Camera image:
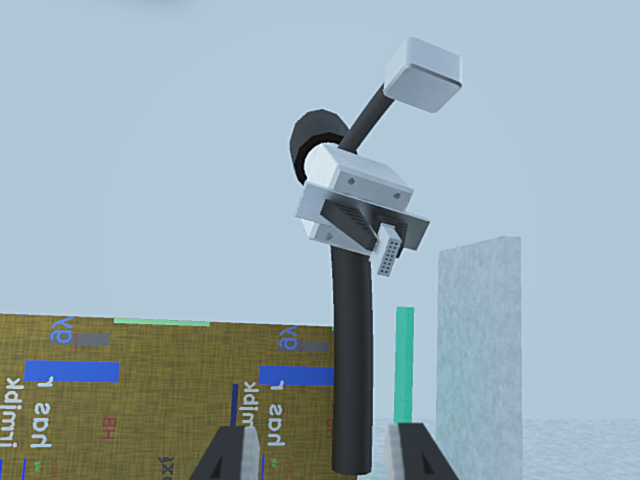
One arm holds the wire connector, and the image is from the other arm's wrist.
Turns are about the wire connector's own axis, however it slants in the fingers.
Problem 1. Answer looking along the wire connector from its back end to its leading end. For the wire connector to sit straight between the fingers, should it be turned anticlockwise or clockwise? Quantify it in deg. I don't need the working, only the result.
anticlockwise, 4 deg
